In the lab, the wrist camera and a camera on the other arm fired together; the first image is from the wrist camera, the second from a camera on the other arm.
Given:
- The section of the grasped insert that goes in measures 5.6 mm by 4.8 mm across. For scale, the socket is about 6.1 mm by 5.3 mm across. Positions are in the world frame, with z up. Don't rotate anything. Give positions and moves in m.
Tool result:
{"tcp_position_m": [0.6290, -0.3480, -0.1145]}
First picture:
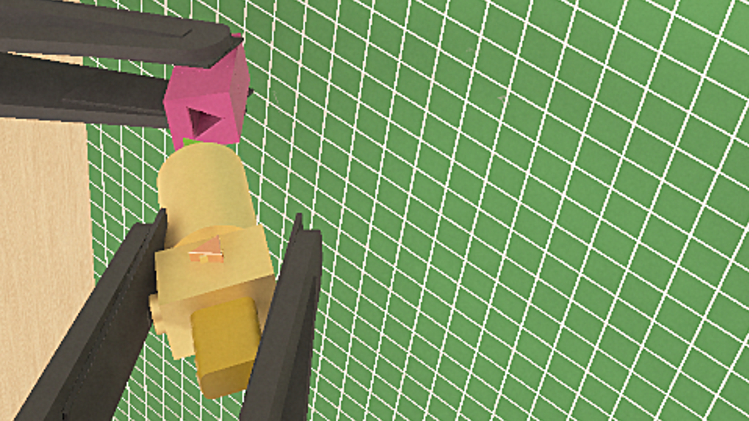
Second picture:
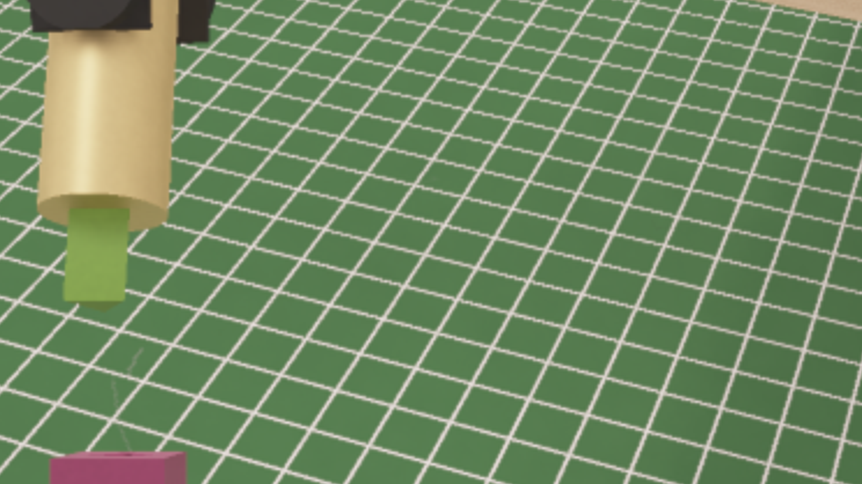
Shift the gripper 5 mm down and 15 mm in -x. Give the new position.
[0.6140, -0.3480, -0.1195]
